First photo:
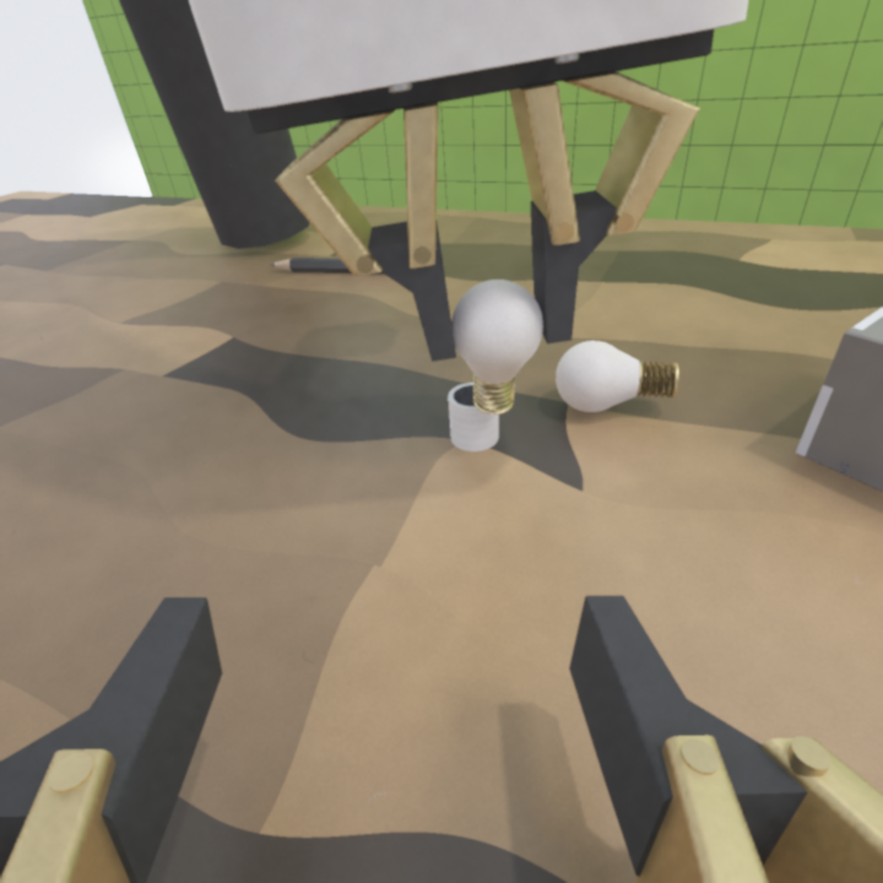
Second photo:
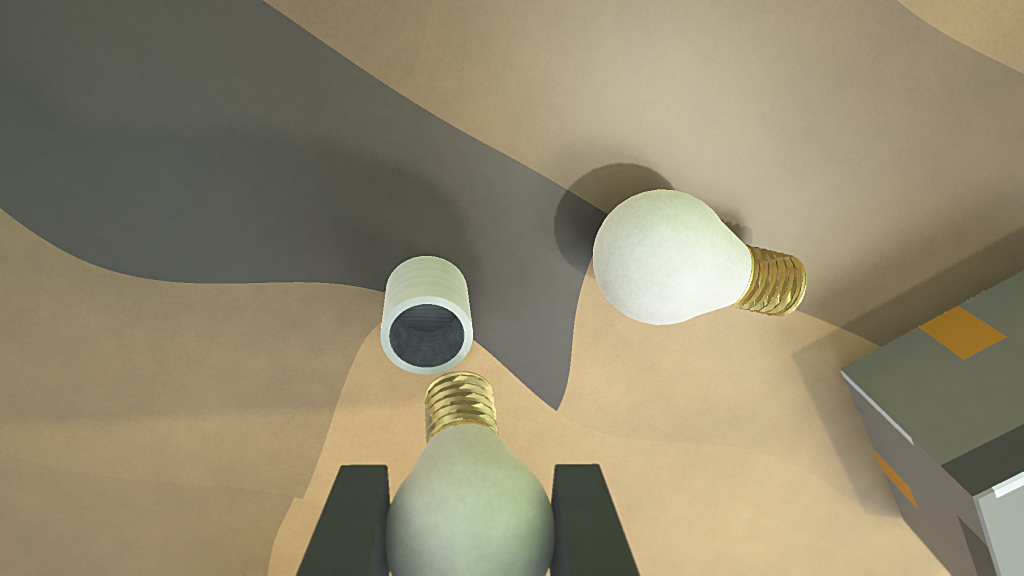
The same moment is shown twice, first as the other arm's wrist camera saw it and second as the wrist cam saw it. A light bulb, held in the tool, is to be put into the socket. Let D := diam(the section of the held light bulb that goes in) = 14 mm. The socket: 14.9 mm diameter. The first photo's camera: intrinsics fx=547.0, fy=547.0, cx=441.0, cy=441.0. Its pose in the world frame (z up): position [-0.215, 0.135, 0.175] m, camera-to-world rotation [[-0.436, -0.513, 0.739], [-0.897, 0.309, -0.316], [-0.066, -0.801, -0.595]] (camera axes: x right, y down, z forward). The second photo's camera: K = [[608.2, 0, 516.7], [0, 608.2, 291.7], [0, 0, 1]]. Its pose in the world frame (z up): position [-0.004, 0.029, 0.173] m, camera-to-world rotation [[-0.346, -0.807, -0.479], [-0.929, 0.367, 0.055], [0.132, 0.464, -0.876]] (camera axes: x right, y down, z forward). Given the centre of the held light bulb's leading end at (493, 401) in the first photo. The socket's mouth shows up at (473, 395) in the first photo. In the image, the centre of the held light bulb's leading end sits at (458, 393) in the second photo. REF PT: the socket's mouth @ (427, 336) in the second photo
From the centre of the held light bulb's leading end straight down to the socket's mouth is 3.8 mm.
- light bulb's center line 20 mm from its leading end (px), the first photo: (495, 355)
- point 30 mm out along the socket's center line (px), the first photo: (470, 318)
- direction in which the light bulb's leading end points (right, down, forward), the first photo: [0.04, 0.69, 0.73]
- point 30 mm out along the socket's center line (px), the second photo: (427, 438)
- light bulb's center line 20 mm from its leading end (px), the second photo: (466, 476)
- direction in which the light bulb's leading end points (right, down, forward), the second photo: [-0.14, -0.61, 0.78]
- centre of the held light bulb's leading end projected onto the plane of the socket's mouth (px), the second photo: (457, 382)
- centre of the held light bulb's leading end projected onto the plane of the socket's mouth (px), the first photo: (493, 411)
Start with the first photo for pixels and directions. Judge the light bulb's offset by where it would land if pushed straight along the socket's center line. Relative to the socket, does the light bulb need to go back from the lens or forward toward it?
Back from the lens, 10.7 mm.
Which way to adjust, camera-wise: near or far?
Far.
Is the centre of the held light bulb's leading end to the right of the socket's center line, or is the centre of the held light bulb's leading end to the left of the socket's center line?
right
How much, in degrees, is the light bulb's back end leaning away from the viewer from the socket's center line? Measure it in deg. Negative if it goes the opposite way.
-10
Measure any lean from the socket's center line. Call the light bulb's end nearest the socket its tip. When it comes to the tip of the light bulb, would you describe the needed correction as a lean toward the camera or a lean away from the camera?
Toward
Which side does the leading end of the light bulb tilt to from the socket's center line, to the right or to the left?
left
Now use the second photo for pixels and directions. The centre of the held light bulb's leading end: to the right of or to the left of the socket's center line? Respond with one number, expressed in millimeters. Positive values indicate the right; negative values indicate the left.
5.8
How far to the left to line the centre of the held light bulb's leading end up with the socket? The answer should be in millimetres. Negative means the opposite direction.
5.8
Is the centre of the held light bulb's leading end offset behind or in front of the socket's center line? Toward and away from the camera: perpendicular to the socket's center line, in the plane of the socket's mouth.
behind
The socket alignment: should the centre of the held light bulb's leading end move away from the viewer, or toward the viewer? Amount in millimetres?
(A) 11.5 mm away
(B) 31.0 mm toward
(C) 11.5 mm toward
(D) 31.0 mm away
C
